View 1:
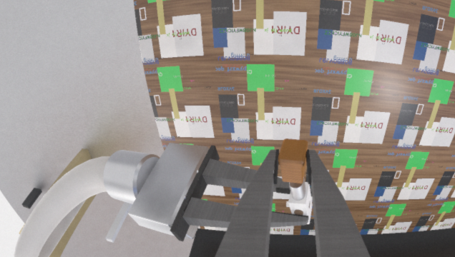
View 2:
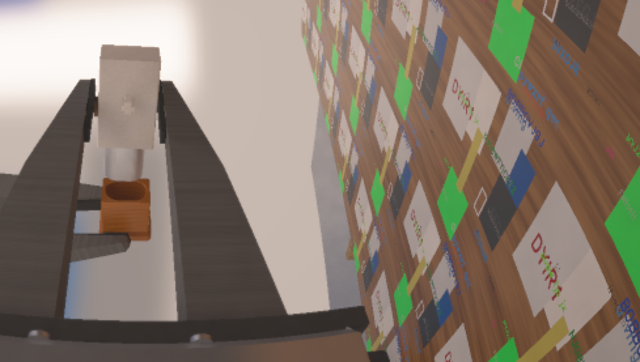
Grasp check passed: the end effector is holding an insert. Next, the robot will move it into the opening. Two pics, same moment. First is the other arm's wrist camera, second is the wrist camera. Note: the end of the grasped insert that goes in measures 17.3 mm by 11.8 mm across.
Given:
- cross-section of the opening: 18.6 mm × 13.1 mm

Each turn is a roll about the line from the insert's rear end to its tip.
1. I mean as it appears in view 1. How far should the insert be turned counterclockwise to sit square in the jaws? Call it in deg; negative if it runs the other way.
0
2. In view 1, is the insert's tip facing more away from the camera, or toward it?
Toward
